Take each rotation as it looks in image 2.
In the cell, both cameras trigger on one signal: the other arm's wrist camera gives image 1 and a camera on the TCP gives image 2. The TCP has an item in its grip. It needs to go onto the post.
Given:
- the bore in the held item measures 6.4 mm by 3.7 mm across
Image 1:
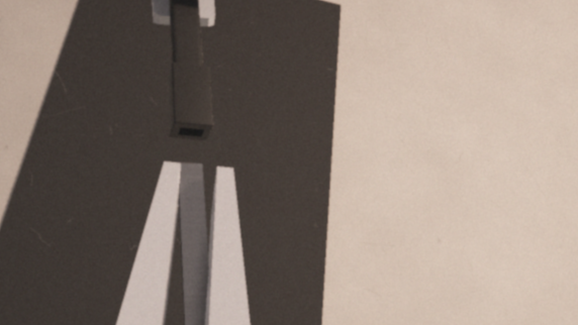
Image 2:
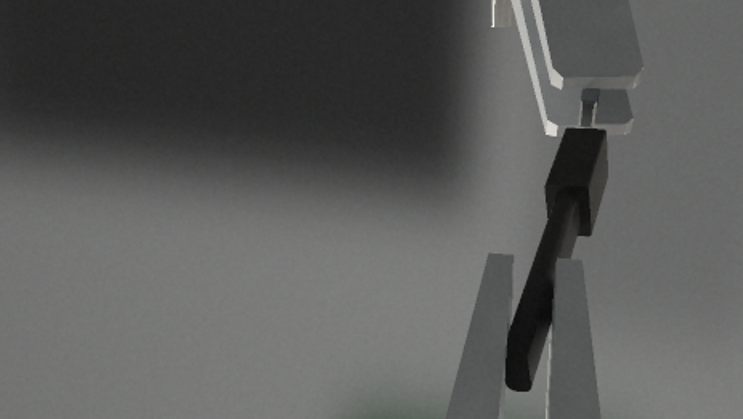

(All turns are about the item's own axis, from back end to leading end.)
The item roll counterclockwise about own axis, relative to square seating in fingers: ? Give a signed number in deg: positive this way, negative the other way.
9
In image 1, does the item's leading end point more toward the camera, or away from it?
toward
